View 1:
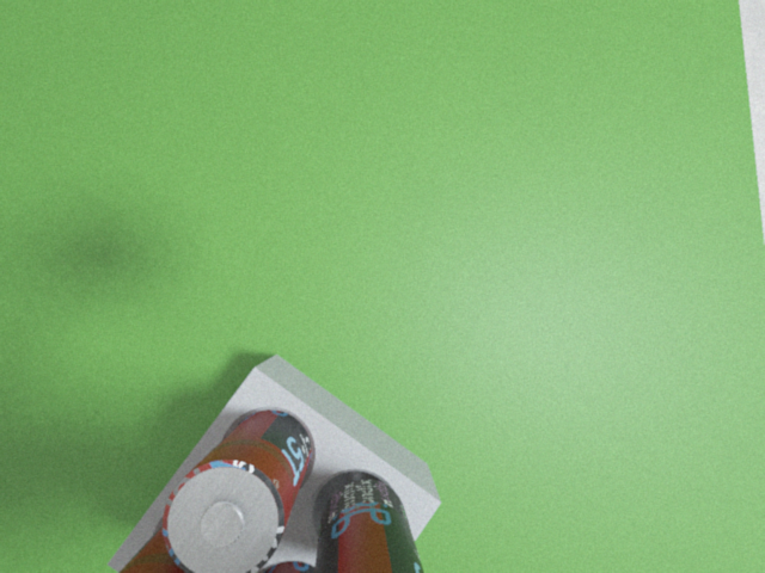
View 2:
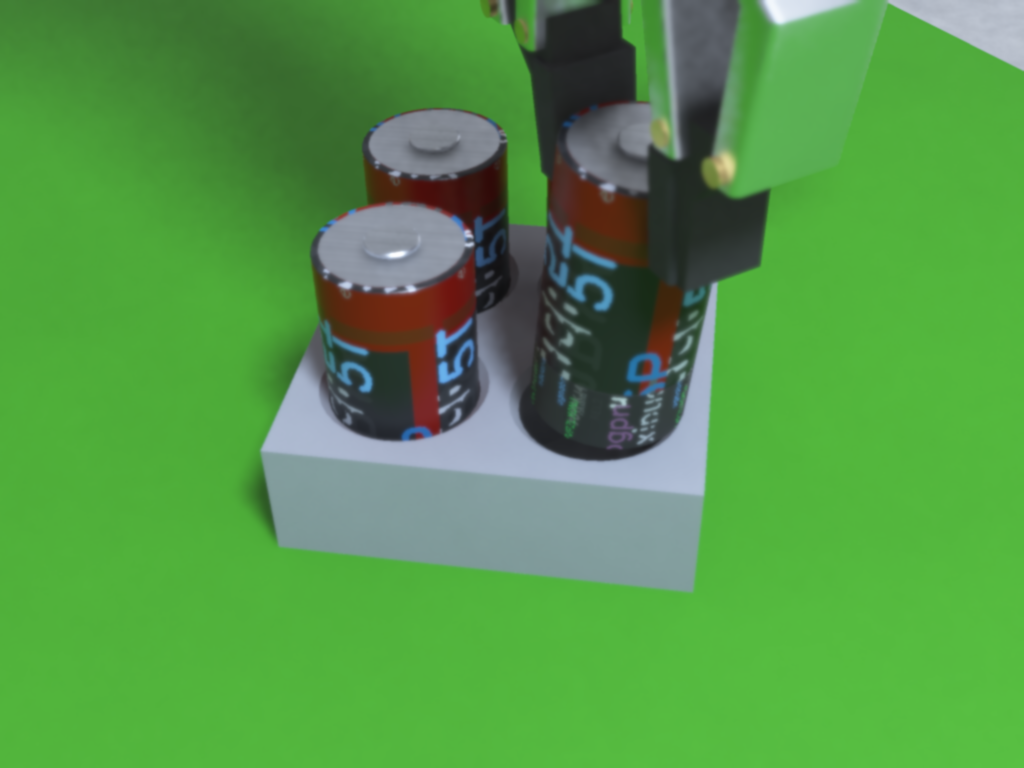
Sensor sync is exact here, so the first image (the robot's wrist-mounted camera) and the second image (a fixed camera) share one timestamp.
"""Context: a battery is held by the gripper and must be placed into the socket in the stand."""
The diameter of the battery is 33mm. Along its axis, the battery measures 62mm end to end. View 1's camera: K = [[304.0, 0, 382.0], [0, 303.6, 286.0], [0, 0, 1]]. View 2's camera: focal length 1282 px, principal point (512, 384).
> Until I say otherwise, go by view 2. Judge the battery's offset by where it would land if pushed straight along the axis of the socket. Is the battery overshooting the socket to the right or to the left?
right
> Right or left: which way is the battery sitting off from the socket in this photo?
right
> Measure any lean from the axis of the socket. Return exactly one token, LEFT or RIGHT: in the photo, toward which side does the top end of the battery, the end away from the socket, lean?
RIGHT
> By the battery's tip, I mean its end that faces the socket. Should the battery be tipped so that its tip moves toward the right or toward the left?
Its tip should move toward the right.
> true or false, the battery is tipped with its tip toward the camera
false
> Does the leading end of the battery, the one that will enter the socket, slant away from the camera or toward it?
away
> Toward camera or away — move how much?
3.1 mm away from the camera.
